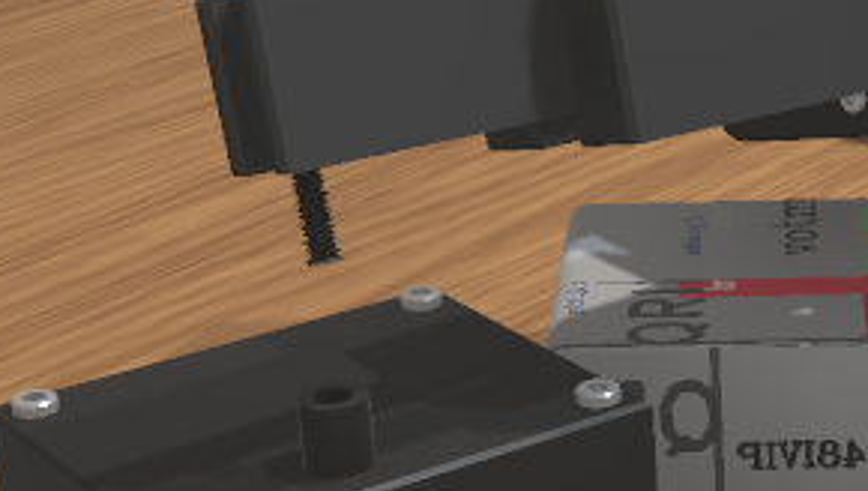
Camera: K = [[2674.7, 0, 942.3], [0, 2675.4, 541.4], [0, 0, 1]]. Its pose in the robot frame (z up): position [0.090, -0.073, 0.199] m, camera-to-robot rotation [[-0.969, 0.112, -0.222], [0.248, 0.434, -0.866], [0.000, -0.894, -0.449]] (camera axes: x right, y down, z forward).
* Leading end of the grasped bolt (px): (325, 262)
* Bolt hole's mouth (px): (332, 395)
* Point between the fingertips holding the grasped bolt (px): (237, 86)
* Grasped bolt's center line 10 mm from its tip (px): (308, 186)
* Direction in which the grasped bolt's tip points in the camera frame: [0.17, 0.97, 0.19]
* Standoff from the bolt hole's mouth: 18.3 mm
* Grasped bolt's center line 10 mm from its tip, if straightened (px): (317, 189)
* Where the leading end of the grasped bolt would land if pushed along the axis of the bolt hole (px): (339, 391)
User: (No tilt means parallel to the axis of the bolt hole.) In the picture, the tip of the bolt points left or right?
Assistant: right
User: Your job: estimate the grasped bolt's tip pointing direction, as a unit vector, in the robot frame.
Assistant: [-0.10, 0.29, -0.95]
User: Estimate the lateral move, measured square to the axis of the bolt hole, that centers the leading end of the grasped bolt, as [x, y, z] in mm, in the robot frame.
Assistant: [1.0, 1.1, 0.0]
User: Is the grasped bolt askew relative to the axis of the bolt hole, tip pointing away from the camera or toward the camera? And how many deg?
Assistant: Toward, 17 degrees
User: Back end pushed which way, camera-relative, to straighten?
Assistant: Toward the camera.
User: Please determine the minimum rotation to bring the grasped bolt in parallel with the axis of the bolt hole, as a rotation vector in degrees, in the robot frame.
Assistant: [-17, -6, 0]
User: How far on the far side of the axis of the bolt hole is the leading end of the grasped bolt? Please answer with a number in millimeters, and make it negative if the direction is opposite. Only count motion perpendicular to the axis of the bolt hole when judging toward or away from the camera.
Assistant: 1.1
